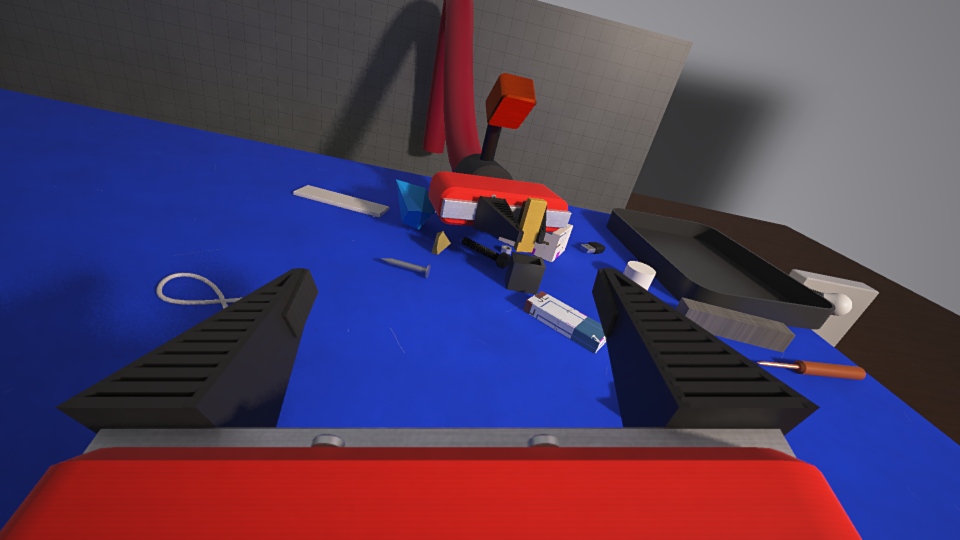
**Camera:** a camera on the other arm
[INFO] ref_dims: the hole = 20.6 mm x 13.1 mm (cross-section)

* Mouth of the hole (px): (528, 259)
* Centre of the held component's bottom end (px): (522, 250)
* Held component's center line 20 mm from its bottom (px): (529, 227)
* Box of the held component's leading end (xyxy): [514, 248, 530, 252]
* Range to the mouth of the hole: 31.6 cm
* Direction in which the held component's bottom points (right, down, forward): [-0.21, 0.86, 0.46]
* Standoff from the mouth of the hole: 8 mm
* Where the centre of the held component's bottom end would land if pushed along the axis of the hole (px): (519, 259)
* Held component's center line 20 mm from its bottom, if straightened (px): (529, 227)
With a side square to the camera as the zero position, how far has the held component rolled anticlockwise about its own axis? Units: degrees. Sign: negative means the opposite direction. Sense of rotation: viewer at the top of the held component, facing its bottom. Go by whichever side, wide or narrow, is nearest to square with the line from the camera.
30
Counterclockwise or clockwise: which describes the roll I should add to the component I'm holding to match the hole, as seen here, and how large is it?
Clockwise, 17°.
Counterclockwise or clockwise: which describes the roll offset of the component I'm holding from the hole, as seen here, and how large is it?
Counterclockwise, 17°.
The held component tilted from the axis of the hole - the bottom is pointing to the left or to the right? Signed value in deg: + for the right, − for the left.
0
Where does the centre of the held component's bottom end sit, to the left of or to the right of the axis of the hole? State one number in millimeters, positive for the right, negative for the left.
-7
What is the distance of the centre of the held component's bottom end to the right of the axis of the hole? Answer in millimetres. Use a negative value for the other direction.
-7
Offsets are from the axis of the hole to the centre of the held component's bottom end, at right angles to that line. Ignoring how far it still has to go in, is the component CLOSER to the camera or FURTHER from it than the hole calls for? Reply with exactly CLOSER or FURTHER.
CLOSER
